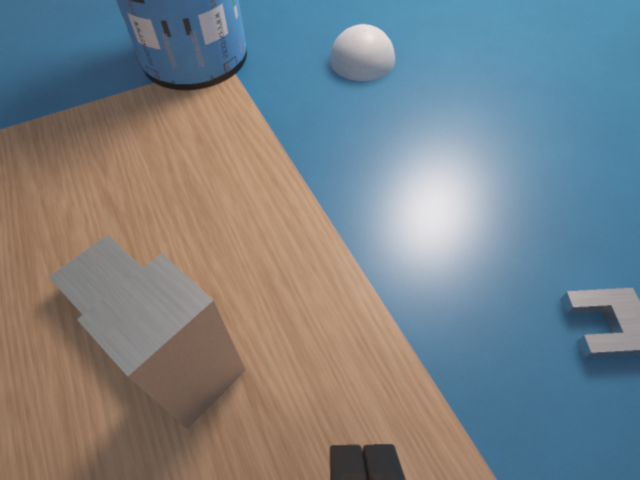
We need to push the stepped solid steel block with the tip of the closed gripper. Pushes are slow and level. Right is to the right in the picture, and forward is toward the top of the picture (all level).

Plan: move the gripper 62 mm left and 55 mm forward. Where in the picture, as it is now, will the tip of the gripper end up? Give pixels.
[183, 292]

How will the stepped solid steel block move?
It slides, and turns counterclockwise by about 15° (seen from above).

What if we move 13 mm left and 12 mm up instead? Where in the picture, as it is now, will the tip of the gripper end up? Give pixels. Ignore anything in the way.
[317, 450]

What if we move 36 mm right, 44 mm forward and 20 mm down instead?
[446, 341]

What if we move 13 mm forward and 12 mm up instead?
[362, 402]
